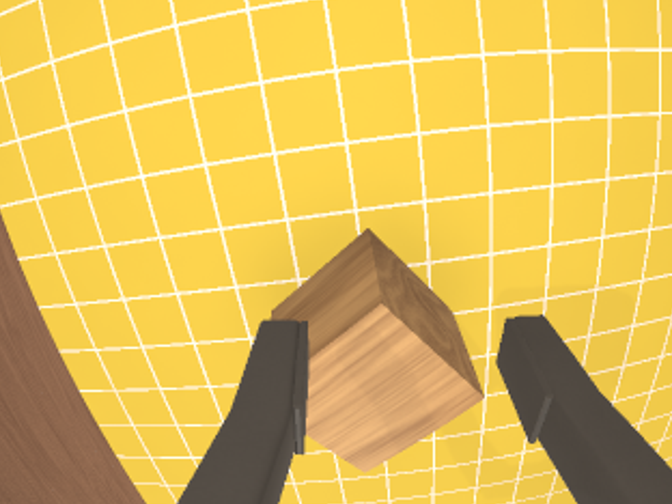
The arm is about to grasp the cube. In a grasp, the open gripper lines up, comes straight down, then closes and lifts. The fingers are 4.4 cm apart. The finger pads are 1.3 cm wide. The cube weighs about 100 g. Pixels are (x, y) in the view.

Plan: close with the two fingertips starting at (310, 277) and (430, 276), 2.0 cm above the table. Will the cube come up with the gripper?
No.
